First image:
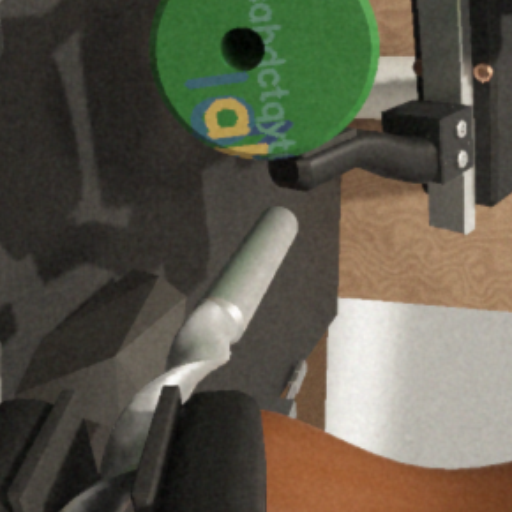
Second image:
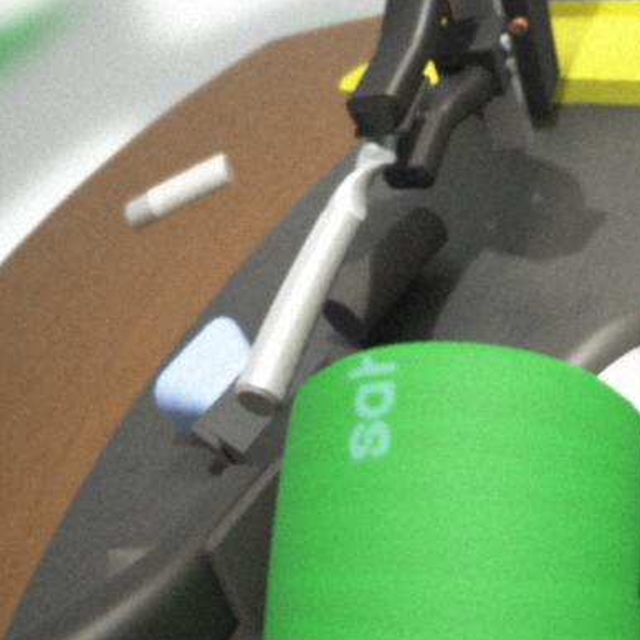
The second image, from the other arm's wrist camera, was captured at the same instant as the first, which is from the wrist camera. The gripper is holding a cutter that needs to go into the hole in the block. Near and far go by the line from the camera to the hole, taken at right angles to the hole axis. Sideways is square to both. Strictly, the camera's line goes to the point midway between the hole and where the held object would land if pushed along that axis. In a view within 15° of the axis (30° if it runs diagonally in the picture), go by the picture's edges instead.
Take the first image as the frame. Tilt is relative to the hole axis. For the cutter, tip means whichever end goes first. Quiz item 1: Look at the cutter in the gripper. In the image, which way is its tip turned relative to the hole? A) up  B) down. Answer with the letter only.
B

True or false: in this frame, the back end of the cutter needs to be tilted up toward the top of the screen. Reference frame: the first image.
False

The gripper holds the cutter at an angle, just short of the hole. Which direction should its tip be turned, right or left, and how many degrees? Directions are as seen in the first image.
Left, 11 degrees

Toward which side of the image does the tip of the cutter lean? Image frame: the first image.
Right

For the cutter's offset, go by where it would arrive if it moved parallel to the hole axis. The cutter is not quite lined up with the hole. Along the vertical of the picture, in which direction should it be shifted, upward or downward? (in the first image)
Upward

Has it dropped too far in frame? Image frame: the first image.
Yes

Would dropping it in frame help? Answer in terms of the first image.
No

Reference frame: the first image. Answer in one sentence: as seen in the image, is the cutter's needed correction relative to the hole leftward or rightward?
Its needed correction is leftward.
